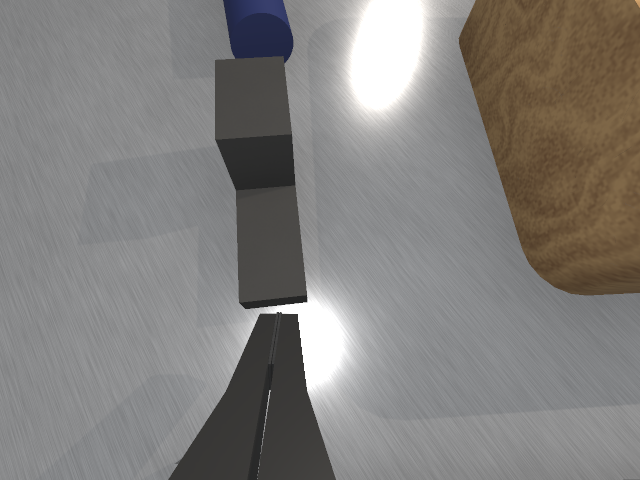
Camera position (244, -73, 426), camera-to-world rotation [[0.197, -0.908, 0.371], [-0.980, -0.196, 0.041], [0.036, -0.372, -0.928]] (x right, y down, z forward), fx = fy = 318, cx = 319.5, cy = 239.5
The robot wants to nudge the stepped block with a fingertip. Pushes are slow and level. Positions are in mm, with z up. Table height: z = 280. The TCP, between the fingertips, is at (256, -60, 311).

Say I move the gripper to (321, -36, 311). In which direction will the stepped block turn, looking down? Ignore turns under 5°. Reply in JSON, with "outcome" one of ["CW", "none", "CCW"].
{"outcome": "none"}

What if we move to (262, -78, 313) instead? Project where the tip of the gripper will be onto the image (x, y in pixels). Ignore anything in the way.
(333, 316)

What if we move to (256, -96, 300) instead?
(373, 346)

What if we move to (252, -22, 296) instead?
(187, 318)
